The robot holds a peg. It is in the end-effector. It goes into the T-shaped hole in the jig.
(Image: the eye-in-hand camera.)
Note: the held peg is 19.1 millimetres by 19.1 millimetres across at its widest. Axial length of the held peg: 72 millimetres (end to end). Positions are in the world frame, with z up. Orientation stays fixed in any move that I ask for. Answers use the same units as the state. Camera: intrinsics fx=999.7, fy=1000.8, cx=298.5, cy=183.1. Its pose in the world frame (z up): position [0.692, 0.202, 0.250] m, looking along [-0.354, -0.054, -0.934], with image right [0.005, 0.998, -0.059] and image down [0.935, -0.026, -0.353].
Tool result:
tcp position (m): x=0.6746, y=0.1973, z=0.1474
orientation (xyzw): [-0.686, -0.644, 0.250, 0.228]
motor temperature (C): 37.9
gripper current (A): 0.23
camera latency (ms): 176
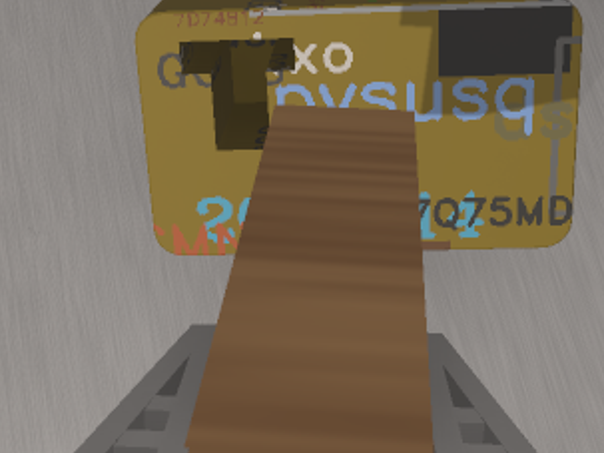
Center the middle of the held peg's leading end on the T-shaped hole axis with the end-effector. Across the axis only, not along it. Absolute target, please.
x=0.6732, y=0.1796, z=0.1486
